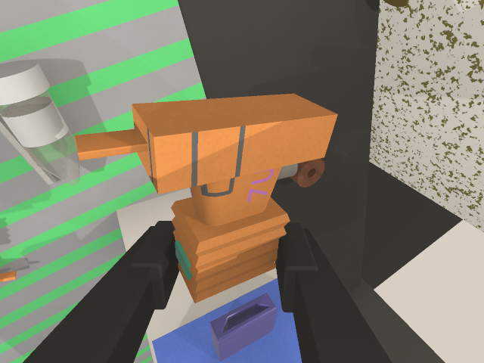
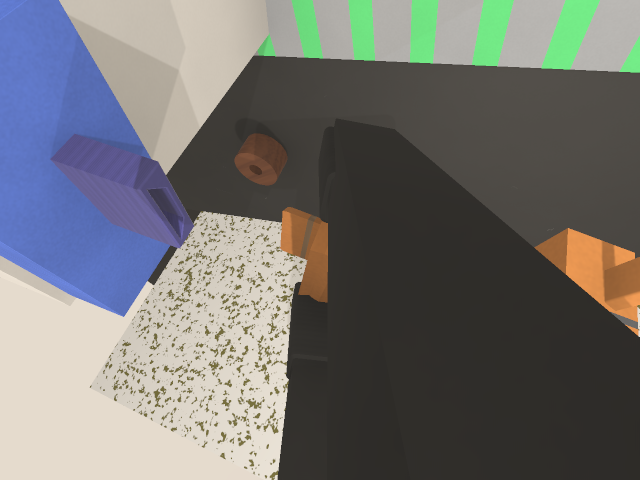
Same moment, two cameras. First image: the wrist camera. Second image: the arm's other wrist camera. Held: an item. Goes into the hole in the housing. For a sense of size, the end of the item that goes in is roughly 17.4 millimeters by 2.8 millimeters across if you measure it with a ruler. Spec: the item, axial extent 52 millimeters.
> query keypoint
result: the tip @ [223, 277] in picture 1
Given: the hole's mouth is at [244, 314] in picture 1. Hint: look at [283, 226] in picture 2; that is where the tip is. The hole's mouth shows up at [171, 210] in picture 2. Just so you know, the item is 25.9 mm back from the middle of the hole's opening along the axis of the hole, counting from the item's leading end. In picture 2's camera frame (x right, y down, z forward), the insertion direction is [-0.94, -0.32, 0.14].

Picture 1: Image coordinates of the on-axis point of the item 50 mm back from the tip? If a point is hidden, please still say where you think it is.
[241, 119]
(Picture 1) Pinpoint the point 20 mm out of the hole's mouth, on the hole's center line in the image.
[245, 284]
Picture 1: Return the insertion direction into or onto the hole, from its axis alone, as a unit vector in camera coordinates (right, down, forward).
[-0.01, 0.79, 0.62]
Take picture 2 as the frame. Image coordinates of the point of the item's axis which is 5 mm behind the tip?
[308, 235]
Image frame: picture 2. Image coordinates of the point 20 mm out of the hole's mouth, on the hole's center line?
[256, 240]
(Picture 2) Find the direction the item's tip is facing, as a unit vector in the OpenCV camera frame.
[-0.93, -0.36, 0.03]
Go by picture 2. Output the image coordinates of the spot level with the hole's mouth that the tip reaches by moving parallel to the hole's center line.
[165, 185]
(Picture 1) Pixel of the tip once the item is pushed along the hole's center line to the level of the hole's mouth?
[225, 318]
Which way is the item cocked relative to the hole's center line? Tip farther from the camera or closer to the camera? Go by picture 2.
closer
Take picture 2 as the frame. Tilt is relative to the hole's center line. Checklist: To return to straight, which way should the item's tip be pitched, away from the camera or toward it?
The tip should be pitched 7° away from the camera.
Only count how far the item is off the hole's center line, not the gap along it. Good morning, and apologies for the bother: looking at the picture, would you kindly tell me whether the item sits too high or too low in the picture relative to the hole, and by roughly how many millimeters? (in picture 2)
Too high, by 4.5 mm
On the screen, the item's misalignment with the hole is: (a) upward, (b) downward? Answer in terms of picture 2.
(a) upward
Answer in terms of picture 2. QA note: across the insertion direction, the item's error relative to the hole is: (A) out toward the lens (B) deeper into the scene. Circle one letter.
A
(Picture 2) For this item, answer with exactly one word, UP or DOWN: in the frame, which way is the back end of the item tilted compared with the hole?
DOWN
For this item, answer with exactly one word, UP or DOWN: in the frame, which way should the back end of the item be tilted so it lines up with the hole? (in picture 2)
UP
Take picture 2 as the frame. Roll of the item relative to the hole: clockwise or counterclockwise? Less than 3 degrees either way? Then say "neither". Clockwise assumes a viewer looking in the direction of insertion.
neither
